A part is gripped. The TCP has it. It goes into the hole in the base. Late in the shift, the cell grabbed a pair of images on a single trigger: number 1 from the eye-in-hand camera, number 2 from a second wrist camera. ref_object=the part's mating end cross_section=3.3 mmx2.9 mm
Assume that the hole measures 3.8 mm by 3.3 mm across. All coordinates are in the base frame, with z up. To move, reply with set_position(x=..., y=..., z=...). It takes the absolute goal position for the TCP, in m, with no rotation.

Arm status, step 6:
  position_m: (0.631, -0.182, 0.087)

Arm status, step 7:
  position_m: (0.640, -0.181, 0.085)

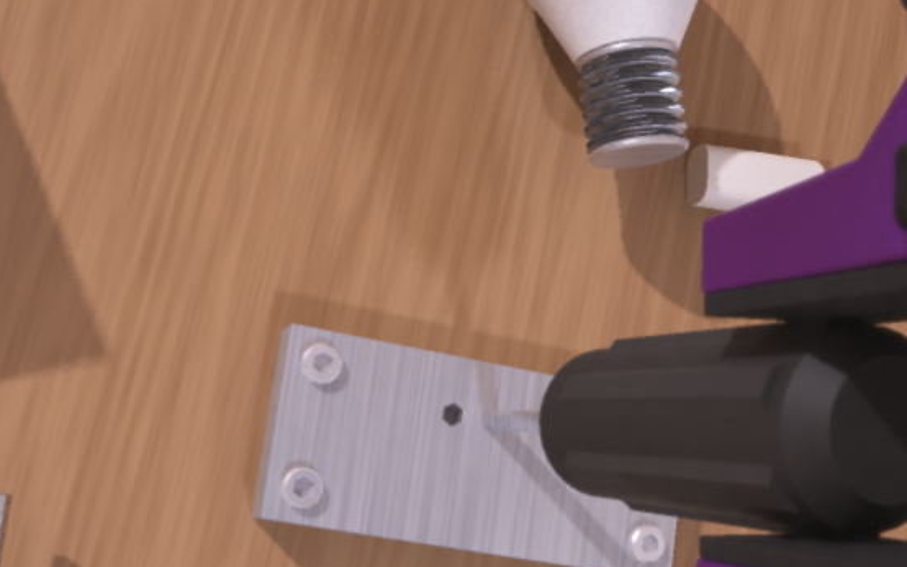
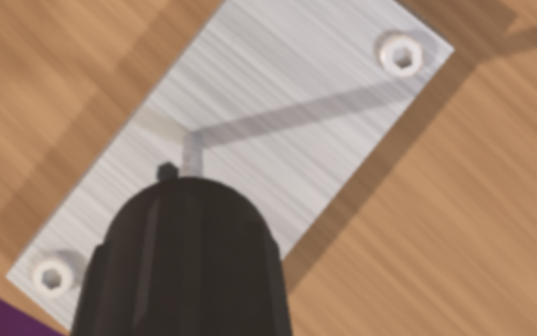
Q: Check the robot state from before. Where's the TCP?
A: (0.640, -0.181, 0.085)
